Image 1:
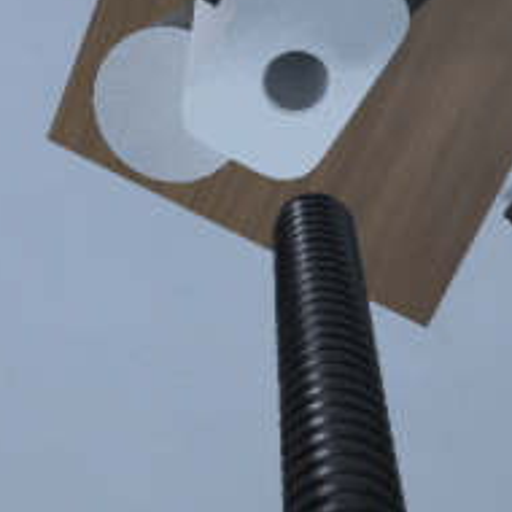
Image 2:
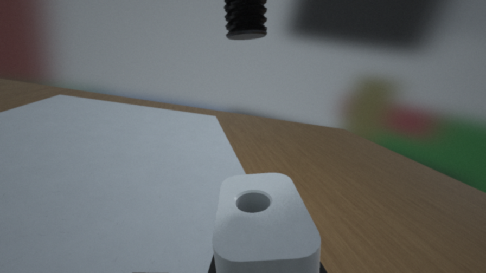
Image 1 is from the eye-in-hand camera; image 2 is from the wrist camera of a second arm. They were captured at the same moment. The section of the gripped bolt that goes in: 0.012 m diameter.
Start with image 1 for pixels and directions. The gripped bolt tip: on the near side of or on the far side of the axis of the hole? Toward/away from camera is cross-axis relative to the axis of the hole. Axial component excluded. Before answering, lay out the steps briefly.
Image 1: leading end at (313, 226), hole at (297, 82)
Image 2: leading end at (246, 37), hole at (252, 200)
Let g be the gap along the axis, d the offset away from image 1's camera, and s the offset to the right in image 1
s ≈ 0.1 mm
In image 1 it looks 20.8 mm out along the axis: 0.42 g + 0.91 d = 20.8
In image 2 it looks 44.2 mm out along the axis: 0.83 g + 0.44 d - 0.35 s = 44.2
Solving: g = 54.5 mm, d = -2.3 mm
Final answer: Near side
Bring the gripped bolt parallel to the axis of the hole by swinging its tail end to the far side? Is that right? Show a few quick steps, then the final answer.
If it were straight, the gripped bolt would be seen about 33° from end-on
It's seen about 31° from end-on
Its tail end leans 33 - 31 = 2° to the near side, so its leading end points to the far side
Final answer: Yes
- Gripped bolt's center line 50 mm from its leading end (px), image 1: (342, 494)
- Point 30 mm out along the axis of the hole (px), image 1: (305, 157)
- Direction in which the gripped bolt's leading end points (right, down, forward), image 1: [0.04, -0.35, 0.94]
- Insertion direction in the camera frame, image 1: [0.03, -0.38, 0.92]
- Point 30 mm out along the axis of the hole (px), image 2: (247, 121)
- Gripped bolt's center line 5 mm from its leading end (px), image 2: (245, 17)
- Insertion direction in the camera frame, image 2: [0.08, 0.95, 0.29]
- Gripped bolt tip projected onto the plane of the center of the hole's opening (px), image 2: (257, 203)
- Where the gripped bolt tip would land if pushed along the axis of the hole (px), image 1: (296, 71)
